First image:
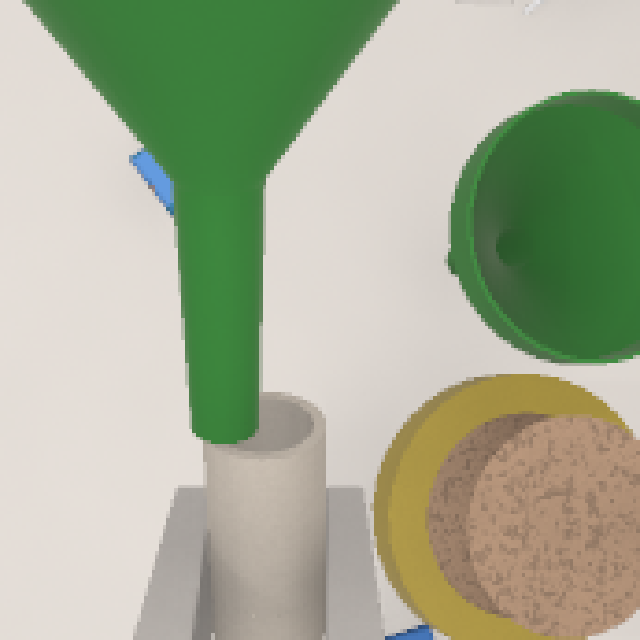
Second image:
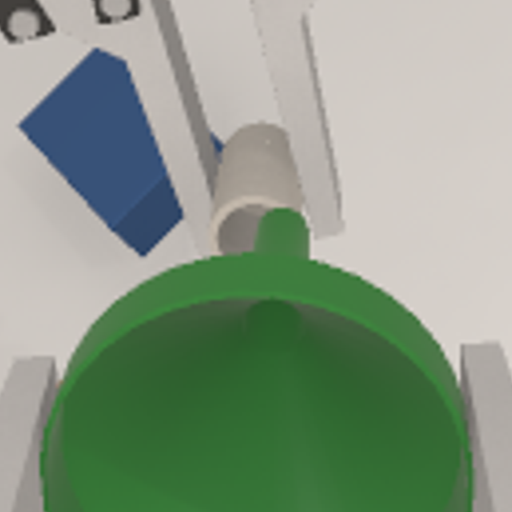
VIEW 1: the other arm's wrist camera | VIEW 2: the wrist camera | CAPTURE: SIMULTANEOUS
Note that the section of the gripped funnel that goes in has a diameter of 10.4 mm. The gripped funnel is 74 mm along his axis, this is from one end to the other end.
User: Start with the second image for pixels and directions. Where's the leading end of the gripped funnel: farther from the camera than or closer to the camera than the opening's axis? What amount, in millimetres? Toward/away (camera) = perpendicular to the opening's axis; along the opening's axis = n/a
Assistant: 1.9 mm closer
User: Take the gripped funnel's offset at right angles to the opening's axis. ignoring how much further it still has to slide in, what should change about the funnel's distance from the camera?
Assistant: make it farther
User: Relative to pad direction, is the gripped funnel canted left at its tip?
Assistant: No
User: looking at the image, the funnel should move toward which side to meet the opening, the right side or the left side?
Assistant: the left side
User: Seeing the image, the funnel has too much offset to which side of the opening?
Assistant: The right
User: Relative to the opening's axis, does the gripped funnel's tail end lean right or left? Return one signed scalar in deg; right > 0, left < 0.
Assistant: -1
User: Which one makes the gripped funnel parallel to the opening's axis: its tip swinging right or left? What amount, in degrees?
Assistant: 1° left
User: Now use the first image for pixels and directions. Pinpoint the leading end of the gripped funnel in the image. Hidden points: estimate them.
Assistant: (225, 424)
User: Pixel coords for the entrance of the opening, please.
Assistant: (264, 424)
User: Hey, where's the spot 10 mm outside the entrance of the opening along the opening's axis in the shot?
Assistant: (262, 354)
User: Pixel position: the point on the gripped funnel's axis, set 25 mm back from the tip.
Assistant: (220, 241)
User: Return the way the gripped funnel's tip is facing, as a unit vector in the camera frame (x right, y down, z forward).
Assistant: [-0.02, 0.83, 0.55]
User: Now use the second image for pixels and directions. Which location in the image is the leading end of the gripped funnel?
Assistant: (282, 231)
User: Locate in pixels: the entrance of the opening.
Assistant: (254, 239)
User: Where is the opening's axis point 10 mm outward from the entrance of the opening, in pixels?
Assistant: (252, 266)
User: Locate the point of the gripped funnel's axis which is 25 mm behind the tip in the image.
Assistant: (275, 301)
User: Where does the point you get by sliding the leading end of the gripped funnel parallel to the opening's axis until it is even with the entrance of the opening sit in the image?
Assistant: (283, 230)
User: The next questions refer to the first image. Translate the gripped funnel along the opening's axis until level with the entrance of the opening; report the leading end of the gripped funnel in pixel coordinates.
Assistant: (225, 426)
